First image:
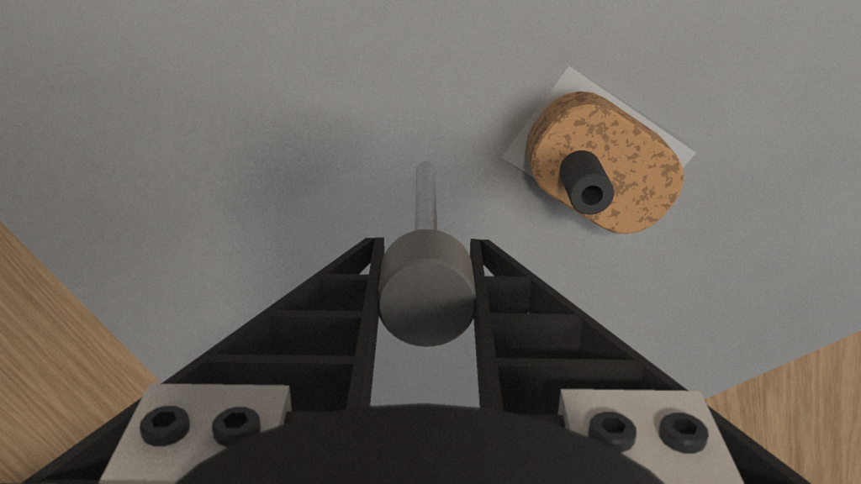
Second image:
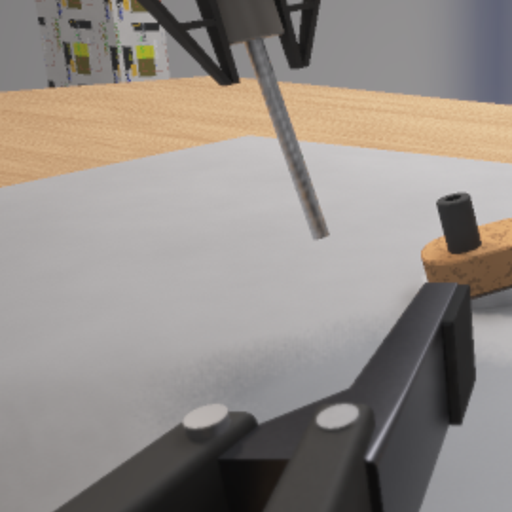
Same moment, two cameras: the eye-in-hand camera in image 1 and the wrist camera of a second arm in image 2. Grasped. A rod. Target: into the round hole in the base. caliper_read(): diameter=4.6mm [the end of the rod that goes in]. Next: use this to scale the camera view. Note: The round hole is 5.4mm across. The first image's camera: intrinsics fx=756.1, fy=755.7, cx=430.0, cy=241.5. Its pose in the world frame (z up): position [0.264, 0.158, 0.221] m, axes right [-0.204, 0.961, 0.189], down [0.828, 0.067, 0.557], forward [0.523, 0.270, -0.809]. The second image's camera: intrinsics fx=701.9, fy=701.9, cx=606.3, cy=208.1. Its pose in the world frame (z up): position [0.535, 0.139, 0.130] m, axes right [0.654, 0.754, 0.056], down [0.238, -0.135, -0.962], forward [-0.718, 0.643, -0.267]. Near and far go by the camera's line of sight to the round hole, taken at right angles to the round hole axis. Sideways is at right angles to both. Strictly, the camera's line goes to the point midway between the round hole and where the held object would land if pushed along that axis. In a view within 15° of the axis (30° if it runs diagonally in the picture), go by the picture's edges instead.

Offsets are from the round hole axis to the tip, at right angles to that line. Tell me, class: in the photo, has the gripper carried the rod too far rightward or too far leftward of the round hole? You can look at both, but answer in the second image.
It has carried it too far leftward.
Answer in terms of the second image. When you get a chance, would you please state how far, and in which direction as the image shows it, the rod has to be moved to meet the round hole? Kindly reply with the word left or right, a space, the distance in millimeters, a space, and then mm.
right 39 mm
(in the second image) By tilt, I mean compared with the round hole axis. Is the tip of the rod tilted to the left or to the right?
The tip is tilted to the right.
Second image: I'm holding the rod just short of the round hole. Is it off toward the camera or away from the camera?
It's off toward the camera.
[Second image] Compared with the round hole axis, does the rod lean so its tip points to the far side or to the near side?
Near side
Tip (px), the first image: (425, 170)
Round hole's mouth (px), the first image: (592, 195)
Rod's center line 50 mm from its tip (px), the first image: (426, 258)
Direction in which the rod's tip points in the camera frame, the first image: [-0.01, -0.40, 0.92]
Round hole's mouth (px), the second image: (453, 198)
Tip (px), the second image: (321, 236)
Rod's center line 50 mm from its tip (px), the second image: (259, 57)
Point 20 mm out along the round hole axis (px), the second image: (437, 137)
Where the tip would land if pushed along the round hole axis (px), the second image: (324, 246)
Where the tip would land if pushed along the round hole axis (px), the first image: (425, 165)
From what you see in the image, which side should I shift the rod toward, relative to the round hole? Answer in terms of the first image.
The right
